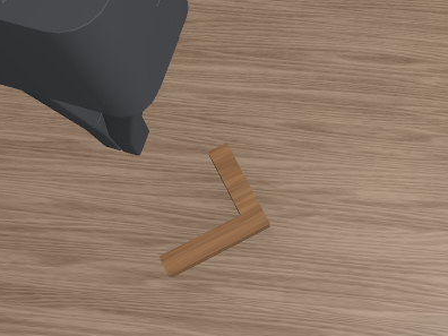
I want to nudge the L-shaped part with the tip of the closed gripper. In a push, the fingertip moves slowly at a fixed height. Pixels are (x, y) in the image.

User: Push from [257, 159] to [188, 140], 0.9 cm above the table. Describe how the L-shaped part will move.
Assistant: It slides, and turns counterclockwise by about 20° (seen from above).

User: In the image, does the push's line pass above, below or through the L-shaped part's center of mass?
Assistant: Above it

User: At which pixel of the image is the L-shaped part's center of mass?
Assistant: [223, 216]

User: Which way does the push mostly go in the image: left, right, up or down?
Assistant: left
